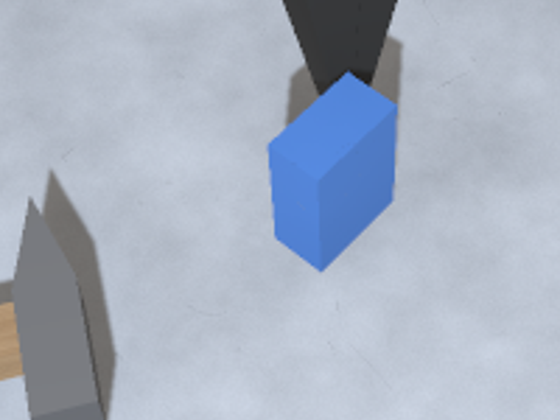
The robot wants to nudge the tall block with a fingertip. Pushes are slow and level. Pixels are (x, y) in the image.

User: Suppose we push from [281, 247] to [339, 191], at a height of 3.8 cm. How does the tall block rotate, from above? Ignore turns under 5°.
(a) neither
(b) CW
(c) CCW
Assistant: c
